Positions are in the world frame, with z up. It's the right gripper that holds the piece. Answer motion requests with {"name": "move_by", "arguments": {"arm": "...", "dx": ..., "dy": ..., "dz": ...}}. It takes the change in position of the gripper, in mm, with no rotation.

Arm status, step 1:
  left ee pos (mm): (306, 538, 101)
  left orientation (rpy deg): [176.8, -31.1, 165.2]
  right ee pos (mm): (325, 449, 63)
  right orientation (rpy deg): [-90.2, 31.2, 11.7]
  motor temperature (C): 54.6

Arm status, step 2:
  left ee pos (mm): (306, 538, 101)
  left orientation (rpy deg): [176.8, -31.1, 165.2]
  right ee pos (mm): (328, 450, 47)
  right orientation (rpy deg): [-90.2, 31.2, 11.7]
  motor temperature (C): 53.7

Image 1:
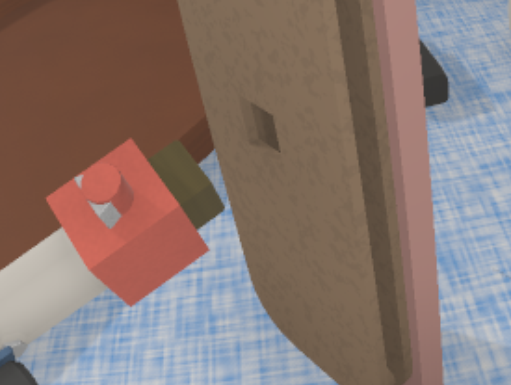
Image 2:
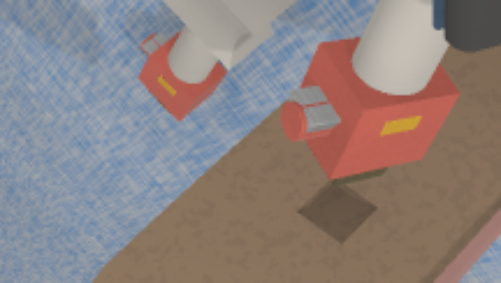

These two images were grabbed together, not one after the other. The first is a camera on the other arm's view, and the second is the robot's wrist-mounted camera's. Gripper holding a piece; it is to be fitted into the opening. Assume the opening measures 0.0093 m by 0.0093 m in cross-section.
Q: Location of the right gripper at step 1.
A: (325, 449, 63)
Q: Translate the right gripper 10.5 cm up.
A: {"name": "move_by", "arguments": {"arm": "right", "dx": 0, "dy": 0, "dz": 105}}
